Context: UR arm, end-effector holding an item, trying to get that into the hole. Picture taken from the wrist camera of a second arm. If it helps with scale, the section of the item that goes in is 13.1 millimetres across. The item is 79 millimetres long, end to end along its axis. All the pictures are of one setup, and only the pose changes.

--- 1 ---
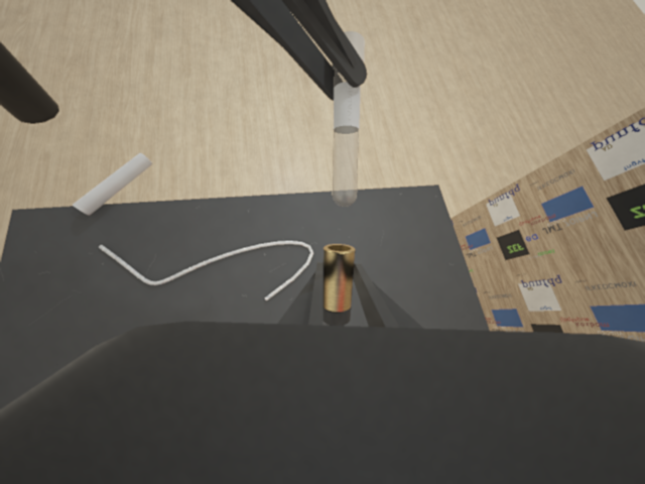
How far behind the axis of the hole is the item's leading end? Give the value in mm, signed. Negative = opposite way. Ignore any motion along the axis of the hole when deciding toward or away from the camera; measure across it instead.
-4.2

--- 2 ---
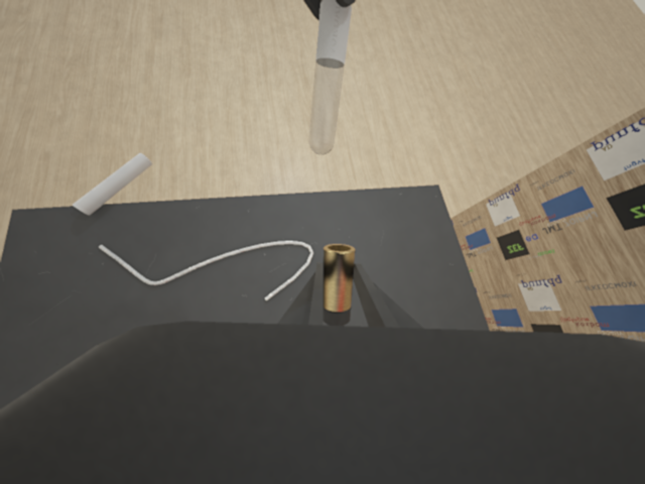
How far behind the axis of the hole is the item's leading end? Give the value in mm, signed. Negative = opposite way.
-3.1

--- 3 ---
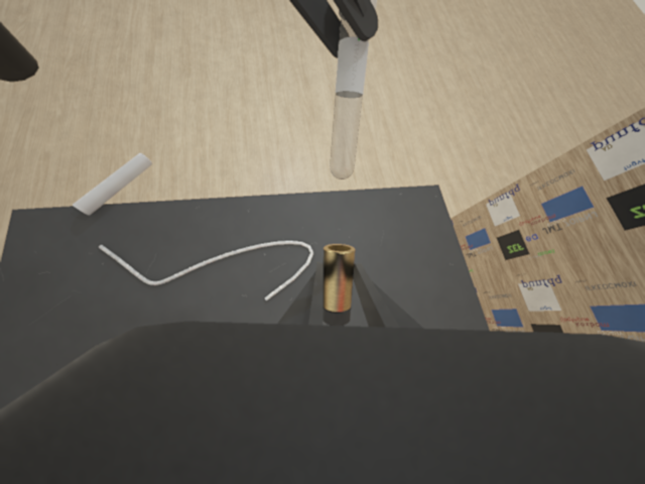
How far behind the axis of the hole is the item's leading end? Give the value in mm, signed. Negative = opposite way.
-2.1

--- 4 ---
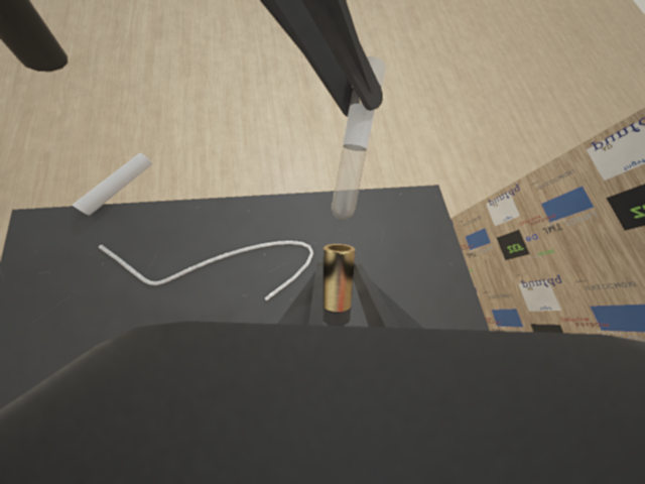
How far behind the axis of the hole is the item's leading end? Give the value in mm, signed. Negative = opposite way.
0.2

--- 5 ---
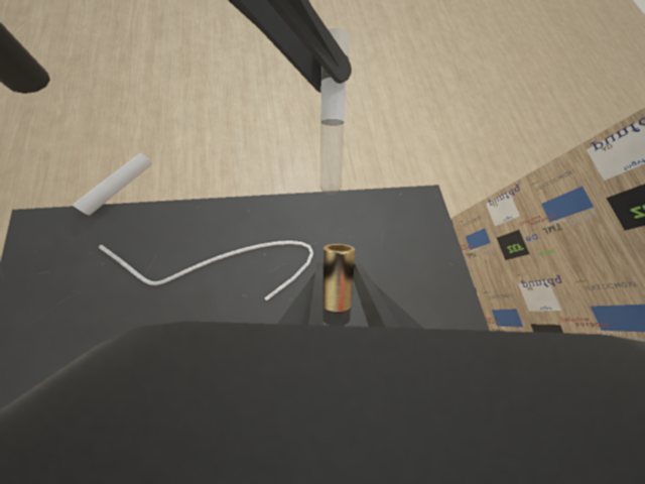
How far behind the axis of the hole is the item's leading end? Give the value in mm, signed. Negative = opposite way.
8.6

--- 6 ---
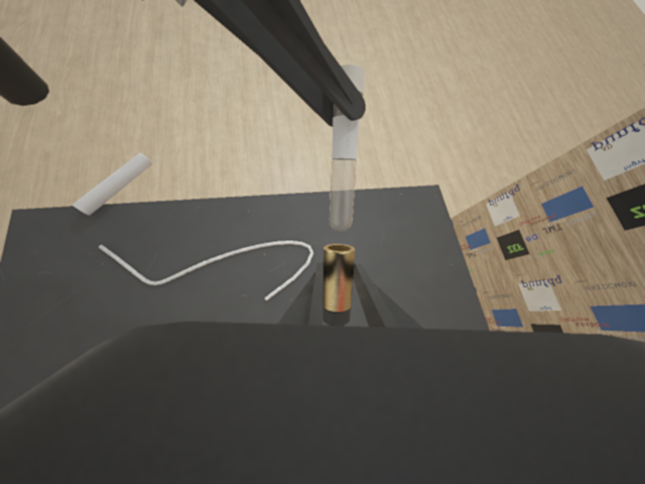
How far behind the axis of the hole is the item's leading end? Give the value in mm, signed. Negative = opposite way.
0.0

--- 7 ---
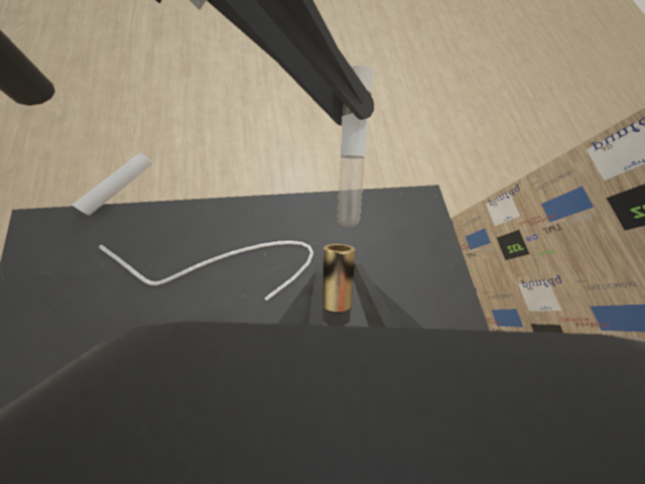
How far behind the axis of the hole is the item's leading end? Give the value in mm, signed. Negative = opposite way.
3.1

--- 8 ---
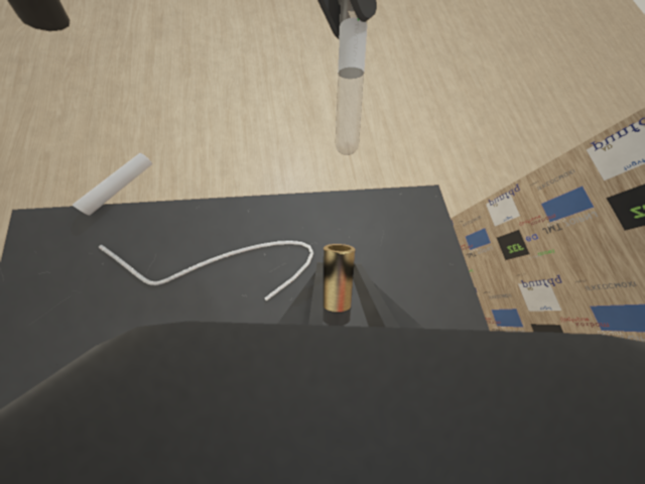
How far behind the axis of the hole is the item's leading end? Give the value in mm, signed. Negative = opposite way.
4.9
